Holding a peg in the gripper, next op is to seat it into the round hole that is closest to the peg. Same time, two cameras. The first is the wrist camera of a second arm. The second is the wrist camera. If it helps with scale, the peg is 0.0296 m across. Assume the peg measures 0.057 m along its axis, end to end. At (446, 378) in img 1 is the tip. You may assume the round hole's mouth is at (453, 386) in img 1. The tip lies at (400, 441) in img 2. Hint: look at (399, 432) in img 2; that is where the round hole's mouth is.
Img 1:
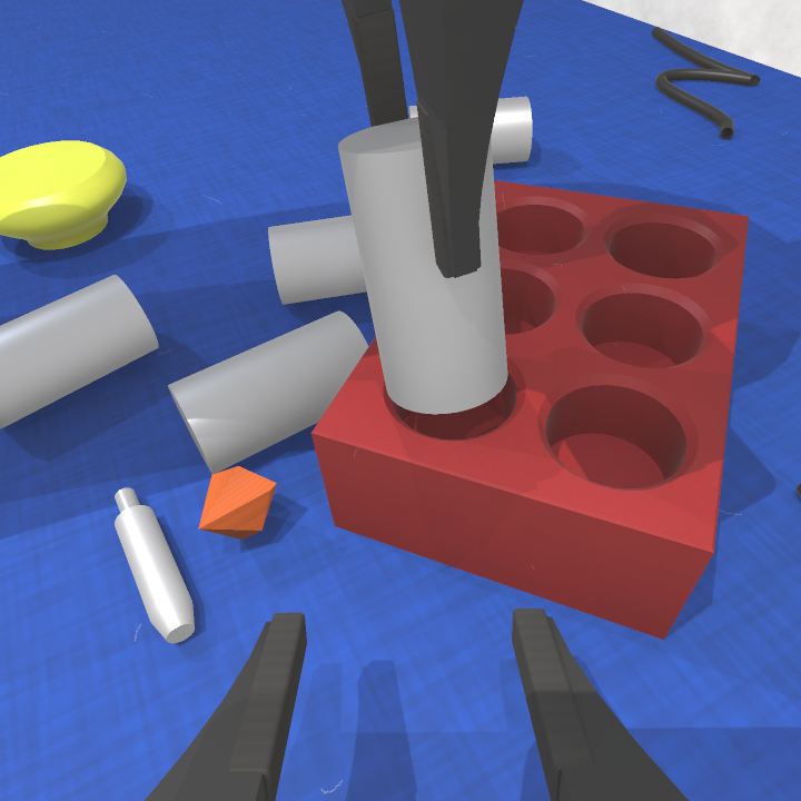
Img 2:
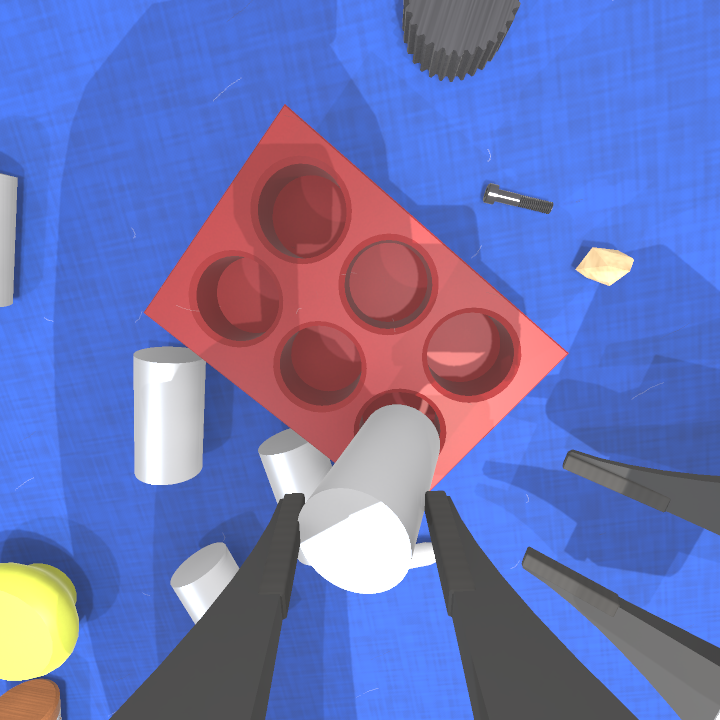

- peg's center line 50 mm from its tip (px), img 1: (417, 168)
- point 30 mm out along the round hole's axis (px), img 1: (453, 288)
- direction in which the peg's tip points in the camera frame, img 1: [0.15, 0.82, 0.55]
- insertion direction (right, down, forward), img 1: [0.06, 0.69, 0.72]
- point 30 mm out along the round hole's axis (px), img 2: (402, 471)
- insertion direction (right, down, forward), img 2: [0.07, -0.23, 0.97]
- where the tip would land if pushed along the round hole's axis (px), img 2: (399, 437)
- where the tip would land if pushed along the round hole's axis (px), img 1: (446, 388)
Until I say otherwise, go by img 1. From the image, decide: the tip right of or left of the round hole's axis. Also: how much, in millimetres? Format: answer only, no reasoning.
left, 1.8 mm
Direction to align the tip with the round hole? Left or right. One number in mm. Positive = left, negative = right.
-1.8
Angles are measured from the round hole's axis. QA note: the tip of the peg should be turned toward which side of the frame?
Left
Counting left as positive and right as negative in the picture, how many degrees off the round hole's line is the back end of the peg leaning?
6°
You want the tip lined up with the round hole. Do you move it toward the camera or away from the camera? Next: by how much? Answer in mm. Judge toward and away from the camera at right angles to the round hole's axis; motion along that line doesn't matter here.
away, 0.8 mm
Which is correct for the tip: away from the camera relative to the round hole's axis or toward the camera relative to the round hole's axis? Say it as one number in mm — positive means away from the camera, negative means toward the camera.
-0.8
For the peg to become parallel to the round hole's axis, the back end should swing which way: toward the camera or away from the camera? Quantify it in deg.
toward, 12°
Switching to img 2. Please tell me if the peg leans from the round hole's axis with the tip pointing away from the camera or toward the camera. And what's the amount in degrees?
toward, 1°
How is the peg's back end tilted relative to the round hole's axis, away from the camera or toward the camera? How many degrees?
away, 1°
